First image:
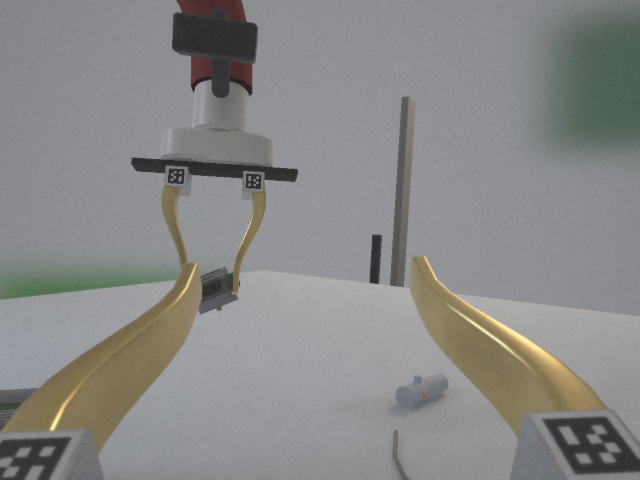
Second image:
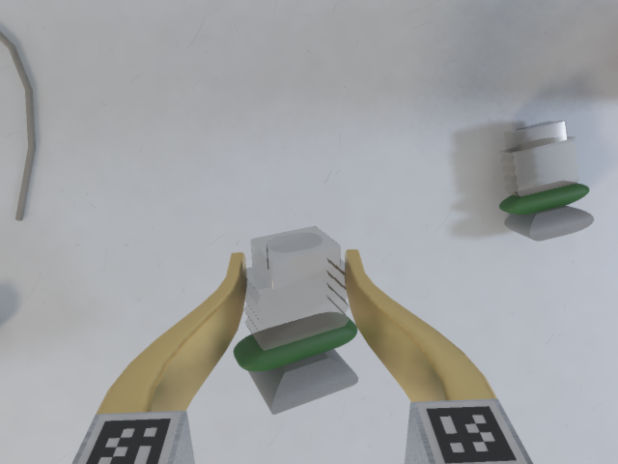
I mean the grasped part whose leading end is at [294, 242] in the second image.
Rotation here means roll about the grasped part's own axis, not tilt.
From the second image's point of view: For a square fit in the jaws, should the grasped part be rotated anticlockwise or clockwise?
clockwise
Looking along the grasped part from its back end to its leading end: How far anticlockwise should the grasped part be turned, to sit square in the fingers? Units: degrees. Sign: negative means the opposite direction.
24
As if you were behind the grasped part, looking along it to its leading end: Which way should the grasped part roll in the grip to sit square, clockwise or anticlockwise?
anticlockwise
